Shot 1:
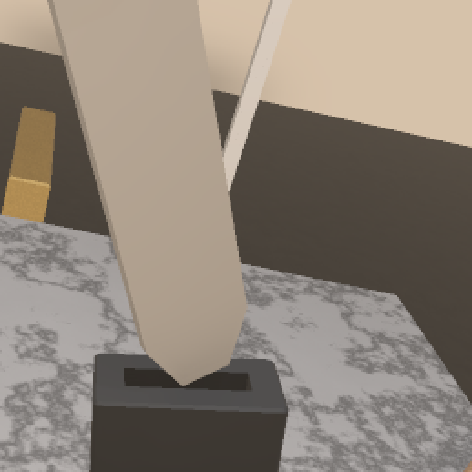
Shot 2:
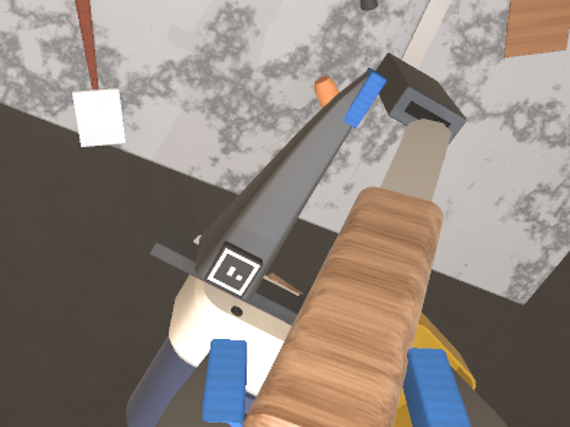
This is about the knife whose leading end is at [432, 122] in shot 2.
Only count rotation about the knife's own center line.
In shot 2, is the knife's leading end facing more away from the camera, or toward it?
away

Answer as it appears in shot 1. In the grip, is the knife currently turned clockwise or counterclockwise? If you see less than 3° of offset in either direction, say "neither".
clockwise

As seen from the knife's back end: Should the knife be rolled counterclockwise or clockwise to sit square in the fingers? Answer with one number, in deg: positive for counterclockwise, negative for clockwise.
6

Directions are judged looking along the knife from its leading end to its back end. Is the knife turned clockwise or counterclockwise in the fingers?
counterclockwise
